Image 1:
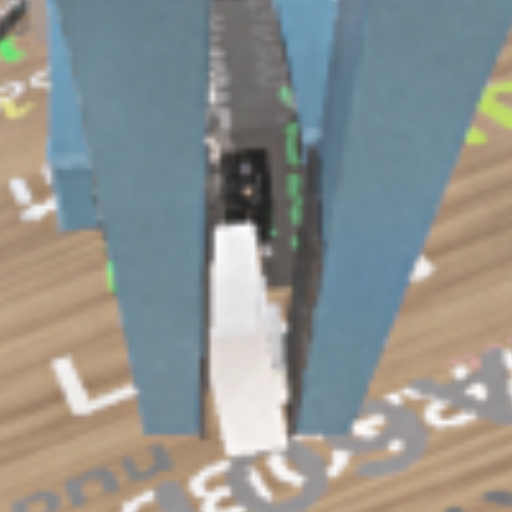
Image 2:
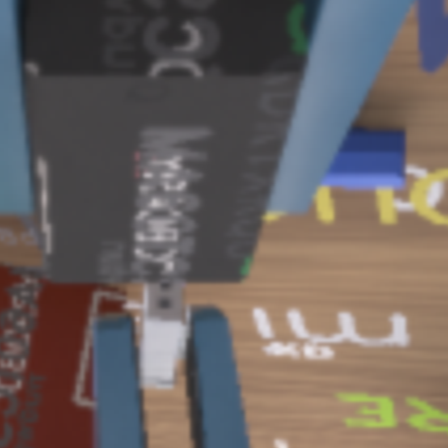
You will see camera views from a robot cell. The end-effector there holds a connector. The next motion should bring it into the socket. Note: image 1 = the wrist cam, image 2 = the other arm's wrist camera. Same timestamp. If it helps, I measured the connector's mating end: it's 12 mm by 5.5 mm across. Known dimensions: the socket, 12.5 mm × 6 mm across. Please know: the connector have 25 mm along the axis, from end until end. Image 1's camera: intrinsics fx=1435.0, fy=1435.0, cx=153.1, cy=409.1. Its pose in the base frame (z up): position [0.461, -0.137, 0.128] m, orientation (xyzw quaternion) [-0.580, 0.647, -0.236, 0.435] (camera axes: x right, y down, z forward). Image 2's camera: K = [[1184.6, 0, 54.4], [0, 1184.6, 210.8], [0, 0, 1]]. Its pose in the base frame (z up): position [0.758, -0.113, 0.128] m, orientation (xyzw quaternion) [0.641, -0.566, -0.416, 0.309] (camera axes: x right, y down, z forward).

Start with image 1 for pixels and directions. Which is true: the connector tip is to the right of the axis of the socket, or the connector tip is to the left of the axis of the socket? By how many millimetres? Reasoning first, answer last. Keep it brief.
Leading end at [236, 274], socket at [247, 197]
Gap along the axis ≈ 21.1 mm
Pushed straight in, it lands at [230, 195]
Its miss has a component of 17.0 px to the left
Scale that way ≈ 8.1 px/mm
Offset = 17.0 / 8.1 = 2.1 mm
Answer: 2.1 mm left
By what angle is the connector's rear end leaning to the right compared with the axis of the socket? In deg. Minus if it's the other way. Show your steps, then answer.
Leading end at [236, 274]
20 mm back along its center line: [243, 367]
If it were straight, that would be at [243, 367]
The difference has a component of 0.0 px to the left
At about 10.05 px/mm, that's 0.0 / 10.05 = 0.0 mm
Its rear end leans asin(0.0 / 20) = 0° that way
Answer: 0
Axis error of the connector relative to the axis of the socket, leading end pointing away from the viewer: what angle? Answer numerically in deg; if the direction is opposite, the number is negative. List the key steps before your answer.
Leading end at [236, 274]
20 mm back along its center line: [243, 367]
If it were straight, that would be at [243, 367]
The difference has a component of 0.0 px toward the viewer
At about 8.58 px/mm, that's 0.0 / 8.58 = 0.0 mm
Its rear end leans asin(0.0 / 20) = 0° that way
Answer: 0
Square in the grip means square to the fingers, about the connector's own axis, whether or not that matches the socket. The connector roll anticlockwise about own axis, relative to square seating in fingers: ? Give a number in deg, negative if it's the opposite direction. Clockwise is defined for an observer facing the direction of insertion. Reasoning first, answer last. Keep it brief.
Across its leading end, its midline runs from [212, 278] to [261, 270]
Square in the fingers, that would run from [212, 274] to [261, 274]
So it's rolled about 11° anticlockwise
Answer: 11
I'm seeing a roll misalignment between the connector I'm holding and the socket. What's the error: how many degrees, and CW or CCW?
5° CCW
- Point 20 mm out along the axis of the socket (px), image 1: [255, 271]
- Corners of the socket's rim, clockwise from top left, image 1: [218, 152], [268, 147], [276, 240], [228, 244]
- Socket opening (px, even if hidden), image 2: [191, 211]
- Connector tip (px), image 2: [165, 283]
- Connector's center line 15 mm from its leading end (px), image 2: [160, 323]
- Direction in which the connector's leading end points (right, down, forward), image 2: [-0.03, -0.47, -0.88]
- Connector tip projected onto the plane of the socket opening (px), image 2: [175, 215]
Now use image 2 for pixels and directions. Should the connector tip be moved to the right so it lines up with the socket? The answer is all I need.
Yes
